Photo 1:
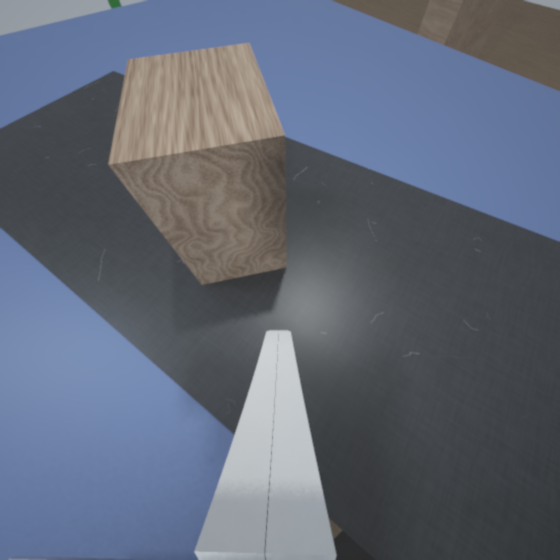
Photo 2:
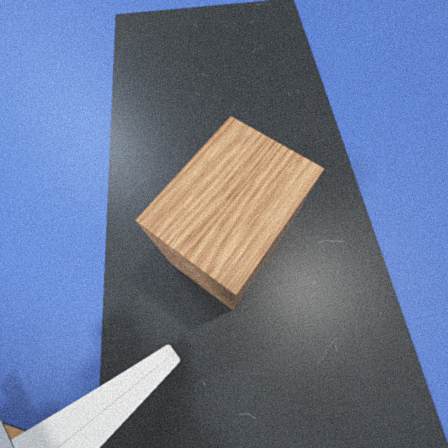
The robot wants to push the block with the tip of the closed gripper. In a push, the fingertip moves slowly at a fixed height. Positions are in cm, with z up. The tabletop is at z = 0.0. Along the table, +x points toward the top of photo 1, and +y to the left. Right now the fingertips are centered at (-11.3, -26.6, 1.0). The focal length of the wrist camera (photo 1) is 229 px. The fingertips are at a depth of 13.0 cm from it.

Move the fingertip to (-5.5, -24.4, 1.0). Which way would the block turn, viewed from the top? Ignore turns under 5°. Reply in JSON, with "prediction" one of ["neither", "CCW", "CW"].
{"prediction": "neither"}
